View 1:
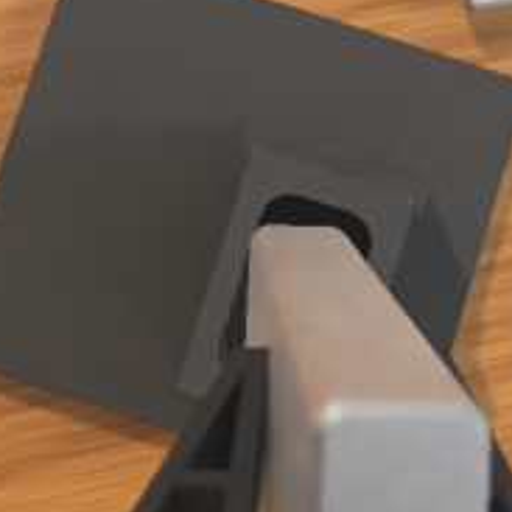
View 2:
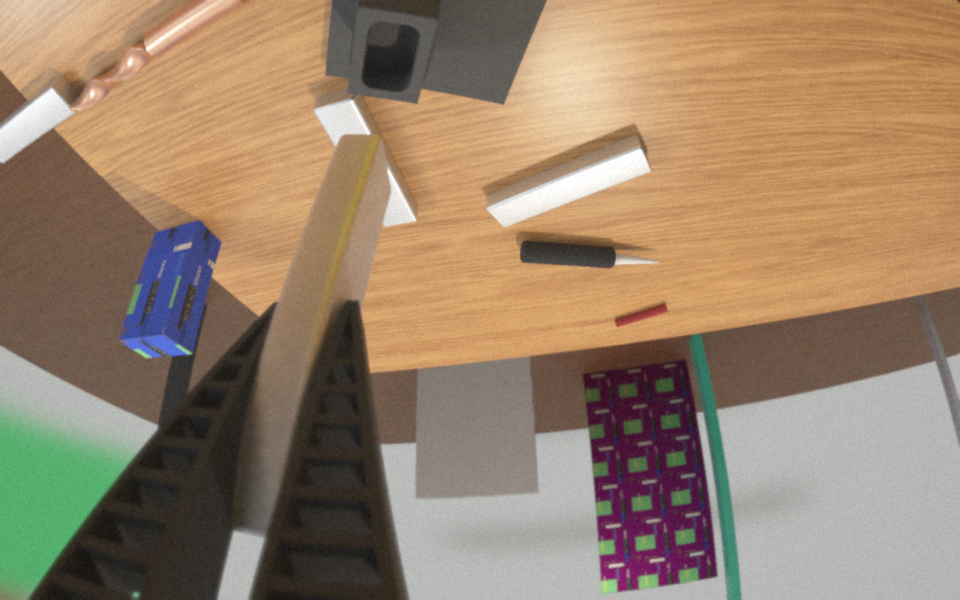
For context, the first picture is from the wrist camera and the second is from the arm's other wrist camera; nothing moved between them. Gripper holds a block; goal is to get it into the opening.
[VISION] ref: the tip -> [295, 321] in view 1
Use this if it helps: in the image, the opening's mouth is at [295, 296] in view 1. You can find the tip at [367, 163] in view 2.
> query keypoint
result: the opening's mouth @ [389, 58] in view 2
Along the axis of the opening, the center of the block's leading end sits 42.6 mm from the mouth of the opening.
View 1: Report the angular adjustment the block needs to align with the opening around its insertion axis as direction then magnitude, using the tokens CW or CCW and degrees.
CW 15

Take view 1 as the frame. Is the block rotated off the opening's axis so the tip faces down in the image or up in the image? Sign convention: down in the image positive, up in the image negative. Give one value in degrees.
-3

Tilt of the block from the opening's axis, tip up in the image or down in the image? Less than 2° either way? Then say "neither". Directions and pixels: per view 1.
Up

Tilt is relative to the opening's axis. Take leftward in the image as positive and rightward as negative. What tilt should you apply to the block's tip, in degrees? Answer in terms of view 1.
-6°

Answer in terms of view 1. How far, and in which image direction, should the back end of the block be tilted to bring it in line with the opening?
6° to the left

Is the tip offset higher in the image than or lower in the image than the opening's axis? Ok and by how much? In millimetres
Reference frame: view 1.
Higher, 2 mm

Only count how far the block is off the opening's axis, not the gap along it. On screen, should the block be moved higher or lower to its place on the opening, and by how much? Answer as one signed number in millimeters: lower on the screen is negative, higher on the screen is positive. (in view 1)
-2 mm
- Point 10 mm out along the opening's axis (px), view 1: [292, 306]
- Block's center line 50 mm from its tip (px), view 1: [341, 440]
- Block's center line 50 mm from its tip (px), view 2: [309, 358]
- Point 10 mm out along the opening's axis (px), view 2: [385, 77]
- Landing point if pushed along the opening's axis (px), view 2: [386, 65]
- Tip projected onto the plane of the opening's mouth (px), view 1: [306, 277]

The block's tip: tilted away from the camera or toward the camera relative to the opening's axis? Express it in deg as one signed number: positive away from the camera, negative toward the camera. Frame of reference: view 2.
+1

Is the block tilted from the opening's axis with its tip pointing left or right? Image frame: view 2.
Right

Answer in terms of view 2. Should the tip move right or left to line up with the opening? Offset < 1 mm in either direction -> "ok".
ok
